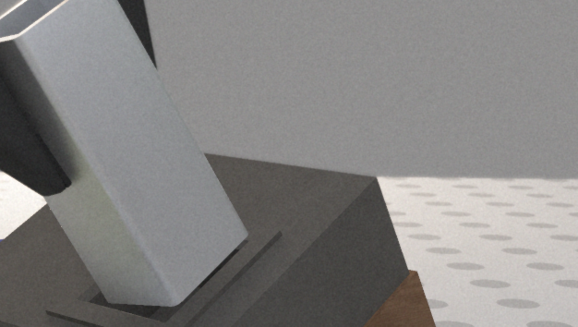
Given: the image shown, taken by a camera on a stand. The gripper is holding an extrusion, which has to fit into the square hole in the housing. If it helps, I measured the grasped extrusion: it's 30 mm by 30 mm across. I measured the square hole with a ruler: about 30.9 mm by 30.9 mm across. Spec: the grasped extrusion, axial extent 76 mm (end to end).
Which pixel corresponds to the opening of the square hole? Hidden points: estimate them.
[162, 270]
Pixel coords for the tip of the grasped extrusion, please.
[177, 267]
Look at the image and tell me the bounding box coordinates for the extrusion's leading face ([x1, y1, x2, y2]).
[104, 232, 251, 306]
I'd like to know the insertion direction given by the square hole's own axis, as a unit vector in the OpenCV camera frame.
[0.32, 0.84, 0.44]
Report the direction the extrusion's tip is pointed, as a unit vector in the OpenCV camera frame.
[0.45, 0.84, 0.32]
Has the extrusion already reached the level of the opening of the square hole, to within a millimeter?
No
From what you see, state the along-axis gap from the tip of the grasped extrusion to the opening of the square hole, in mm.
8.0 mm
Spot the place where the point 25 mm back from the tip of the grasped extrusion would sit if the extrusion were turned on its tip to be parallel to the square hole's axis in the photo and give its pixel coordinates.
[142, 187]
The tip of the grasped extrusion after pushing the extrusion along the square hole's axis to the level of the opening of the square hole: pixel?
[188, 292]
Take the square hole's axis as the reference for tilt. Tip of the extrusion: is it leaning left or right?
Right.
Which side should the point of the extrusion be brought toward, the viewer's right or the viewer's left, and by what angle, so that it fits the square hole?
The viewer's left, 6°
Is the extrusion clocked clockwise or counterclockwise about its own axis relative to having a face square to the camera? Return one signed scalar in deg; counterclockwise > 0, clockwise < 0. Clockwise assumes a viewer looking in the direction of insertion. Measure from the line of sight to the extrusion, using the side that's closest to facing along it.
32
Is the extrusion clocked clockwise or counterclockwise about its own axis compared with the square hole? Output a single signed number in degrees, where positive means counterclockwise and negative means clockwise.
0
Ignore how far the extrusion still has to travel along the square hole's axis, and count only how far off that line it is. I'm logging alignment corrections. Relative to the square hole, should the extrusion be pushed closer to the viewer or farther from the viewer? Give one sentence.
It should be pushed farther from the viewer.
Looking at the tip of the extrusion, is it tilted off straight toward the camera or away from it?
Toward
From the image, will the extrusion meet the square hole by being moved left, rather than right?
Yes
